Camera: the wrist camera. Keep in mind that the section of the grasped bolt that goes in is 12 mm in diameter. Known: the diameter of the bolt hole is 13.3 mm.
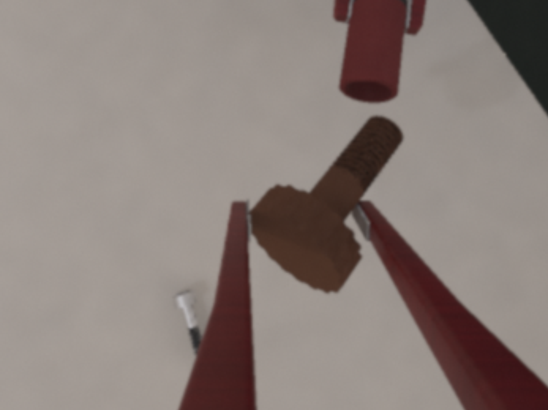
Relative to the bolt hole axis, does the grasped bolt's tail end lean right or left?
Left
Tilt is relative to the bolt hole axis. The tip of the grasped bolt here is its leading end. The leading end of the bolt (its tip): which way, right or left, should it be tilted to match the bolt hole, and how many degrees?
Left, 24°
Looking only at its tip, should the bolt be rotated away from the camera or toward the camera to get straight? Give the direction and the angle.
Toward the camera, 19°
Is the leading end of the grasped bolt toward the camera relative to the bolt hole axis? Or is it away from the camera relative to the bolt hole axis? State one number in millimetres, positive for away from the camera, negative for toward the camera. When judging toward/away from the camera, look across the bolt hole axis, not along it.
9.0
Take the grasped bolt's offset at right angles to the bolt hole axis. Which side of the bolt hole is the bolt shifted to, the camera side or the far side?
The far side, 9.0 mm.
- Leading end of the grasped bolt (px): [385, 130]
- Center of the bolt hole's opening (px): [367, 91]
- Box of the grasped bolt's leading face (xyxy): [367, 114, 403, 144]
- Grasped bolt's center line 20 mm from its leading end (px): [350, 176]
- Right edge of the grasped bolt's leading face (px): [403, 138]
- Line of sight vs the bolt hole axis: 64°
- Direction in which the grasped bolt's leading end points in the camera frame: [0.64, -0.61, 0.48]
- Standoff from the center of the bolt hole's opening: 7.7 mm
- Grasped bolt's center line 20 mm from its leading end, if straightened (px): [378, 195]
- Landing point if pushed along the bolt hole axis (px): [387, 106]
